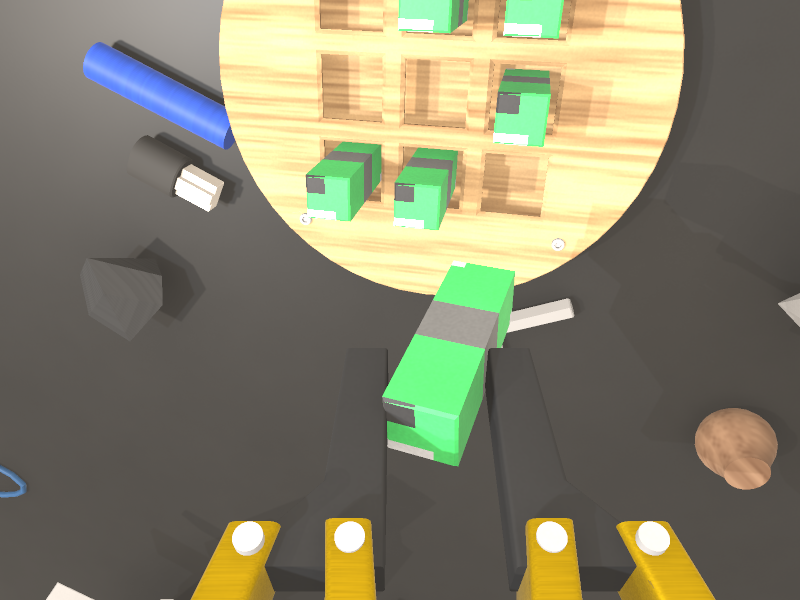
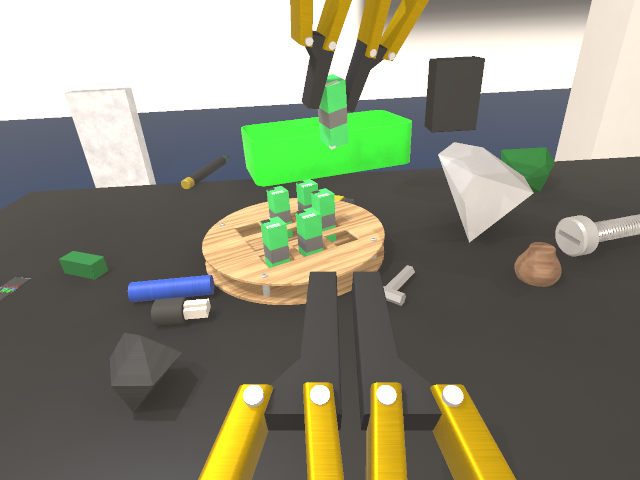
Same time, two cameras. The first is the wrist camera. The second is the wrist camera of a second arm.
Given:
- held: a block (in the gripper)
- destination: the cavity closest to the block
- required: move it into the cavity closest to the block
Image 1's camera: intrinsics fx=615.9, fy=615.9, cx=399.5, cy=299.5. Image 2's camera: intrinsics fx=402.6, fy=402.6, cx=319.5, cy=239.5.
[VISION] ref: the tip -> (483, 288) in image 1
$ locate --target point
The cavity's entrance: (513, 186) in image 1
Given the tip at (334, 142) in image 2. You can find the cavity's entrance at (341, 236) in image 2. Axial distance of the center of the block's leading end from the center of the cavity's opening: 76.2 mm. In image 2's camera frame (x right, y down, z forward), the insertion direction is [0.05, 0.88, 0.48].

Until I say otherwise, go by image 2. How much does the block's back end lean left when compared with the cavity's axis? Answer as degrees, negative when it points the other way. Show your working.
Tip at (334, 142)
30 mm back along its center line: (331, 101)
If it were straight, that would be at (333, 98)
The difference has a component of 1.8 px left
At about 1.51 px/mm, that's 1.8 / 1.51 = 1.2 mm
Its back end leans asin(1.2 / 30) = 2° that way, so its tip points right
So: +2
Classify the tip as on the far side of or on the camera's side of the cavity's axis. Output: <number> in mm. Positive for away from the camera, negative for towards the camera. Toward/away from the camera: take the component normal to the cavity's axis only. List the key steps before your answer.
Image 2: tip at (334, 142), cavity at (341, 236)
Image 1: tip at (483, 288), cavity at (513, 186)
Let g be the gap along the axis, d the offset away from image 2's camera, and s the offset to the right in image 2
s ≈ -3.0 mm
In image 2 it looks 66.1 mm out along the axis: 0.88 g + 0.47 d = 66.1
In image 1 it looks 23.9 mm out along the axis: 0.31 g - 0.82 d + 0.48 s = 23.9
Solving: g = 76.2 mm, d = -2.1 mm
So: -2.1
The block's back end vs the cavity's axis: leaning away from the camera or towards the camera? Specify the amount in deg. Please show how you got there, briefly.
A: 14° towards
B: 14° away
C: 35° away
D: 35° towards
If it were straight, the block would be seen about 75° from end-on
It's seen about 61° from end-on
Its back end leans 75 - 61 = 14° towards the camera, so its tip points away from the camera
So: A
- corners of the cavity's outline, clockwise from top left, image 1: (485, 153), (548, 158), (540, 218), (480, 212)
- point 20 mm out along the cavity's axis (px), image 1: (510, 206)
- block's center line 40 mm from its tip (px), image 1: (427, 416)
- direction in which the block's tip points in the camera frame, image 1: [0.36, -0.60, 0.71]
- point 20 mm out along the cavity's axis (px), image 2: (340, 213)
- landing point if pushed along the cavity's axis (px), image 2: (337, 238)
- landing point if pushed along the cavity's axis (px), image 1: (502, 186)
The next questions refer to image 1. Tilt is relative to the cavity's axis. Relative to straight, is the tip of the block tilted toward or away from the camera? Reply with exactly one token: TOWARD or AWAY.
TOWARD
